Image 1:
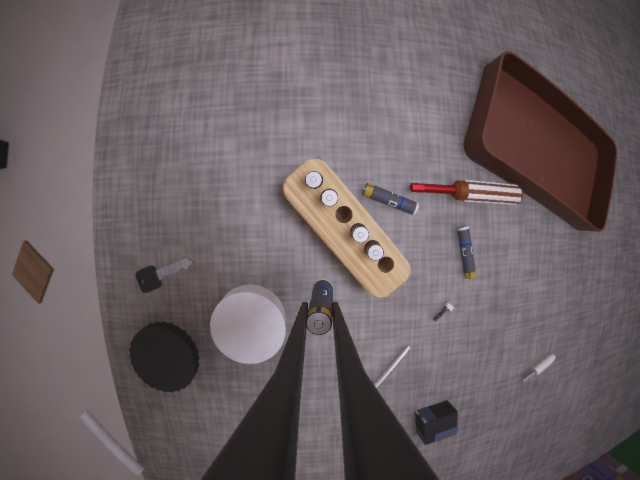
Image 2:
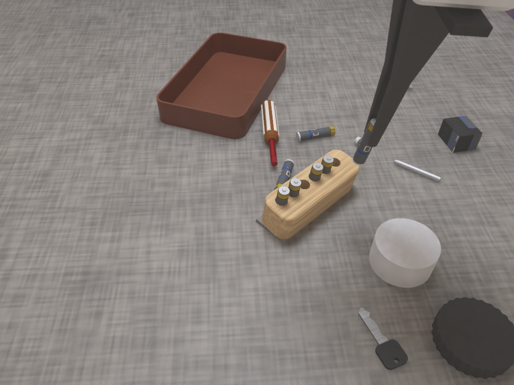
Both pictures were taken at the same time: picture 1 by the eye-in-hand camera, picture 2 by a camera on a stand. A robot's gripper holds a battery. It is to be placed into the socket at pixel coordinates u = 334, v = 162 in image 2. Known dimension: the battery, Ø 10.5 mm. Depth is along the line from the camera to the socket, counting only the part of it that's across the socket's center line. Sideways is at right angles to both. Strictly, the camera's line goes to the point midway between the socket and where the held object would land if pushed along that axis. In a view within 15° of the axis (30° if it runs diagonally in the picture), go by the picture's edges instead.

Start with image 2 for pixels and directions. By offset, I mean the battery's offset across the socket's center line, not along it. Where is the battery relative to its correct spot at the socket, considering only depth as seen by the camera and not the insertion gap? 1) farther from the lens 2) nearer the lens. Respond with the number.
2
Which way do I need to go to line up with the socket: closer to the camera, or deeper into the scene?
Deeper into the scene.
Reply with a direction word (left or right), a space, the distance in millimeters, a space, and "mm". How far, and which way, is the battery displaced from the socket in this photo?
right 18.8 mm
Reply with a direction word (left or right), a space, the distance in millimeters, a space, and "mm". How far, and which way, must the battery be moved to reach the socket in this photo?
left 18.8 mm
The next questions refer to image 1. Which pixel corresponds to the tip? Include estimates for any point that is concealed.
(323, 288)
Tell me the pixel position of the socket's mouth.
(385, 264)
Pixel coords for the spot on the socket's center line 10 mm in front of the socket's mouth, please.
(388, 268)
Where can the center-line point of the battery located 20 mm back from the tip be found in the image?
(321, 302)
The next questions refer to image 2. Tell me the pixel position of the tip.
(358, 160)
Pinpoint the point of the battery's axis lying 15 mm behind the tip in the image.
(364, 148)
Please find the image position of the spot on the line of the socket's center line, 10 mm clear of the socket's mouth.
(337, 155)
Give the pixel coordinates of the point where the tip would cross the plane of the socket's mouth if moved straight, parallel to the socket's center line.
(343, 196)
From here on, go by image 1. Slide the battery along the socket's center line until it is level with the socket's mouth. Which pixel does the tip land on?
(323, 266)
